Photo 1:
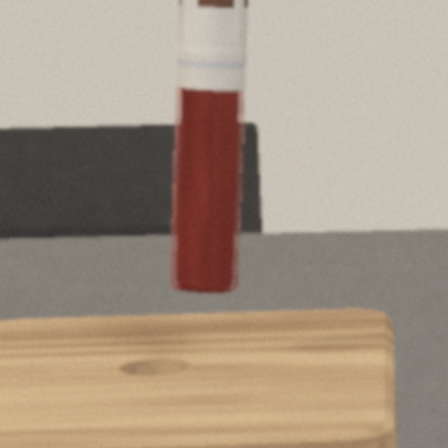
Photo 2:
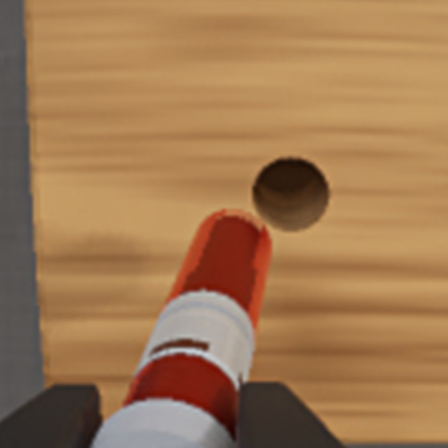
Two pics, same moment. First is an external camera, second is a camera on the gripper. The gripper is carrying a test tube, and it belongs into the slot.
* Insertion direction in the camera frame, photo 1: [0.03, 0.96, 0.26]

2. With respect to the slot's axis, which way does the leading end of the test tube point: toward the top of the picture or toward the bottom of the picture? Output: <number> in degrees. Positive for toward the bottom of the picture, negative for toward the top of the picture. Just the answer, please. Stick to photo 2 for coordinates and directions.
-4

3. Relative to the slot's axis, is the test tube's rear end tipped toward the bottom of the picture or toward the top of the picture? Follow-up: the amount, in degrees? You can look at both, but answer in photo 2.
4 degrees down
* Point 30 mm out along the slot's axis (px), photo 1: (146, 229)
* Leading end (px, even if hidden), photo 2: (233, 244)
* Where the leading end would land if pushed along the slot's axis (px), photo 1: (207, 358)
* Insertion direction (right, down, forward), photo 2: [0.00, -0.44, 0.90]

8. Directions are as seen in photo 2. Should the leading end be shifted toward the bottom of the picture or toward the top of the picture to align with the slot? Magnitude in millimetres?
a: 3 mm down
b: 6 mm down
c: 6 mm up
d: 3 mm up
c
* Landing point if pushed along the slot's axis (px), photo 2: (234, 225)
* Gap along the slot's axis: 15 mm

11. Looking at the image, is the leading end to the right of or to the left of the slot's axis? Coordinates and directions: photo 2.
Left

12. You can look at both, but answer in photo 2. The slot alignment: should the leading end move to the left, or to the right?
Right
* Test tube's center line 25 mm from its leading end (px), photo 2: (218, 293)
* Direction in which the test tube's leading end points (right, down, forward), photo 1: [-0.05, 0.98, 0.19]
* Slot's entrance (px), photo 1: (154, 366)
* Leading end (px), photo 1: (204, 288)
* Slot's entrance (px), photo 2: (290, 194)

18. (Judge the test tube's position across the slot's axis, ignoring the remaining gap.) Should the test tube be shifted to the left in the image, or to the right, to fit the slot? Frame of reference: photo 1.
It should be shifted to the left.

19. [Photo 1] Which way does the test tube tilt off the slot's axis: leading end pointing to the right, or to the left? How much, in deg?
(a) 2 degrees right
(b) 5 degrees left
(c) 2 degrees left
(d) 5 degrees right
b

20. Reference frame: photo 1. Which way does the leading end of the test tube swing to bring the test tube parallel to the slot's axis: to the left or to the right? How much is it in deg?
5 degrees right
